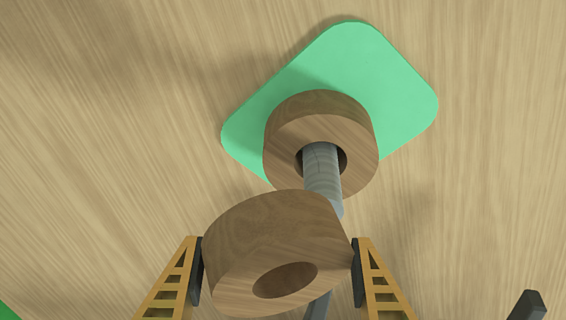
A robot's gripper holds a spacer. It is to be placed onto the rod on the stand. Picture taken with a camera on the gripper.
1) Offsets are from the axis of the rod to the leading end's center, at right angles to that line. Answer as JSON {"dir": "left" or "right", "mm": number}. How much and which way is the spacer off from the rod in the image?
{"dir": "left", "mm": 16.0}
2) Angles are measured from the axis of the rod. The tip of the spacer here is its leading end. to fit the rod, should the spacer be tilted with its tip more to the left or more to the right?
right
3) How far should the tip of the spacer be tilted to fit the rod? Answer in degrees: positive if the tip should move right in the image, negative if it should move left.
+18°
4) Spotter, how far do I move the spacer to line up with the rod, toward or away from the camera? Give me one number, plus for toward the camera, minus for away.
-0.7 mm
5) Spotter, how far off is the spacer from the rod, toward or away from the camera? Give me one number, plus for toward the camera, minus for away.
+0.7 mm
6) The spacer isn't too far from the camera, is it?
No, it isn't.
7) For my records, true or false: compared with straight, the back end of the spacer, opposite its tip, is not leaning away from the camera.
False
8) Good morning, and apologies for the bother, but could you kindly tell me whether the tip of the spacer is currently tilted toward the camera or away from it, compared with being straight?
Toward
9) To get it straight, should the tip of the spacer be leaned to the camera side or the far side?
Lean it 10° to the far side.
